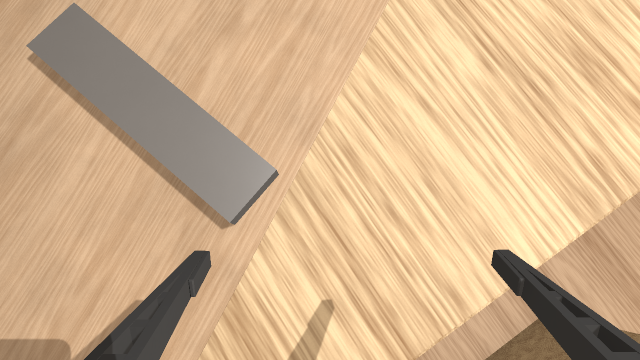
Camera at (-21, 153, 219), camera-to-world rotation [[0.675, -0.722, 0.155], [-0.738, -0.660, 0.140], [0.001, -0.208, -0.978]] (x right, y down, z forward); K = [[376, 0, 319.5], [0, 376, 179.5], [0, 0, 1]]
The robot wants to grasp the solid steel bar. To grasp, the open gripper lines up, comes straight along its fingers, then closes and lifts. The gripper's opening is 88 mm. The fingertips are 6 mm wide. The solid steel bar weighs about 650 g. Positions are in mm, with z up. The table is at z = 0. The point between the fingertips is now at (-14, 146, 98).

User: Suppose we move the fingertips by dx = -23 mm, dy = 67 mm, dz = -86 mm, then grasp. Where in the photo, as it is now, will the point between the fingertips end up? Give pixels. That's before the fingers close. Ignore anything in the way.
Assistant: (220, 207)

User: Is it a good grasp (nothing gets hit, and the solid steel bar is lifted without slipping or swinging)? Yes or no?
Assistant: No

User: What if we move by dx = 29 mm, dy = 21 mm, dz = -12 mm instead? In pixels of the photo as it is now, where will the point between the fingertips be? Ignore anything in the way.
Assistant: (358, 157)

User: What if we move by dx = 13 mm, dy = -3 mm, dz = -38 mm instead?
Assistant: (370, 241)

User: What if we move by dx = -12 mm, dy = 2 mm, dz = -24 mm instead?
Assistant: (322, 278)

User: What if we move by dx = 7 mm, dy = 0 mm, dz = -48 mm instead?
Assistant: (352, 247)
